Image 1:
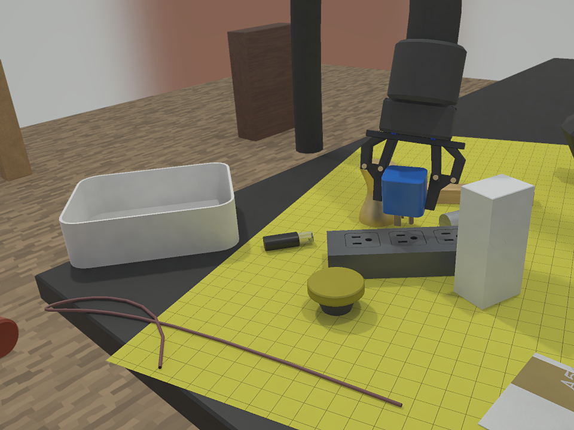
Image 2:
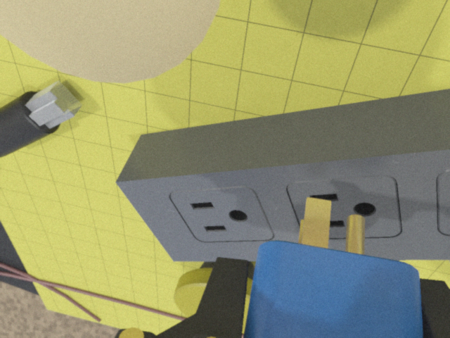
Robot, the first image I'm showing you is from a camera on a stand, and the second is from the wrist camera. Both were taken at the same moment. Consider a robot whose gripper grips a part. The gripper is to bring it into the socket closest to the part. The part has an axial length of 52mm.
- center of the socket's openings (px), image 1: (407, 238)
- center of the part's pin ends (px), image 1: (404, 222)
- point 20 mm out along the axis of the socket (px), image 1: (407, 218)
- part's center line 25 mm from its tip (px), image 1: (404, 200)
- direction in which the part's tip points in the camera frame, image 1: [0.12, 0.82, 0.56]
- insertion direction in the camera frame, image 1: [0.07, 0.90, 0.42]
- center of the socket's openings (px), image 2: (344, 210)
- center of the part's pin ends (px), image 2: (334, 214)
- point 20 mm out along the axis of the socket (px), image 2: (343, 267)
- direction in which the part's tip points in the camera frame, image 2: [0.20, -0.81, 0.55]
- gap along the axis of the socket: 10.5 mm
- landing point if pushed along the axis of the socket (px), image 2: (335, 185)
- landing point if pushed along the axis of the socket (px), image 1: (404, 232)
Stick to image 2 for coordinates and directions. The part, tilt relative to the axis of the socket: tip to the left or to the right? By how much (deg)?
1.2° right
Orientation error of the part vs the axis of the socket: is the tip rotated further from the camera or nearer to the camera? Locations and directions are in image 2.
nearer
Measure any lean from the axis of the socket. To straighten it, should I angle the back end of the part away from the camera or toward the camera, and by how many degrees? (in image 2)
Toward the camera, 9.7 degrees
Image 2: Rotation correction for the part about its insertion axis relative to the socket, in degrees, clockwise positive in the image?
-20.2
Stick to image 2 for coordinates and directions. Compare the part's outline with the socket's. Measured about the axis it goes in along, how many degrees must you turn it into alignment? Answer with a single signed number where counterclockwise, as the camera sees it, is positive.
+20.2 degrees
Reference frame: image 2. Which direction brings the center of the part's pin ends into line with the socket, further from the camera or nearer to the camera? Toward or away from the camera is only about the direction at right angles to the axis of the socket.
further
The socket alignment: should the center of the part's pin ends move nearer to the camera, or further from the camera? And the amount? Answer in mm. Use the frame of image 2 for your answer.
11.0 mm further
